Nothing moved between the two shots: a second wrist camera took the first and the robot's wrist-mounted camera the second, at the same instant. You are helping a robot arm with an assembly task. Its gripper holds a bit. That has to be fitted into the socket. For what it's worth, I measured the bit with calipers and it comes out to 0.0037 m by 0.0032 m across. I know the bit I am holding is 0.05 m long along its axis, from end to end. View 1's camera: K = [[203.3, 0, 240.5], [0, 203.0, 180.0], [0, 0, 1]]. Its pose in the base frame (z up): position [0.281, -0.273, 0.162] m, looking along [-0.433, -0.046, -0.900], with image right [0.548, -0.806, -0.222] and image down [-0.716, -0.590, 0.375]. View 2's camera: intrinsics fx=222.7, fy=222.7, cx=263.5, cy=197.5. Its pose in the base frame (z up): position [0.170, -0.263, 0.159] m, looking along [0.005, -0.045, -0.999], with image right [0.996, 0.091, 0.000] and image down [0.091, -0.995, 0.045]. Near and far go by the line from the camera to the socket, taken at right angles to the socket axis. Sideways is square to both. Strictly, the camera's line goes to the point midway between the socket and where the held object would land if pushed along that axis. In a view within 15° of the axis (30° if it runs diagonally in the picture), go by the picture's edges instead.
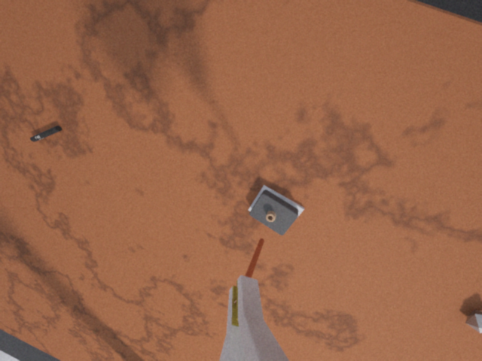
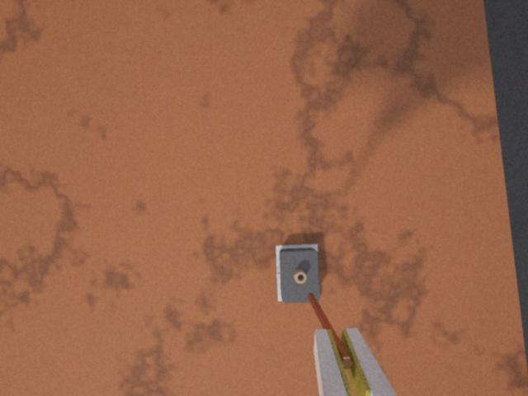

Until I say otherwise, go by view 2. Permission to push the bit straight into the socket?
Yes. It's lined up and straight, so guide it straight in.
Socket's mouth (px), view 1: [270, 218]
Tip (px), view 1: [261, 240]
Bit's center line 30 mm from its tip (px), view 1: [249, 271]
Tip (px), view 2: [310, 296]
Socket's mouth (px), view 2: [300, 277]
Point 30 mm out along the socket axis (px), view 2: [310, 295]
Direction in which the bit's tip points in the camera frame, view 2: [0.01, 0.06, 1.00]
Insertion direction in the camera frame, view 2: [0.00, 0.05, 1.00]
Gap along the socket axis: 31.3 mm
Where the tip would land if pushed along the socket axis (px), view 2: [300, 277]
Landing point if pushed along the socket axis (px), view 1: [270, 217]
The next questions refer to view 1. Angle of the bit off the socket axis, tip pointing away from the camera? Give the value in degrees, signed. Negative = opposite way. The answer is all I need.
0.0
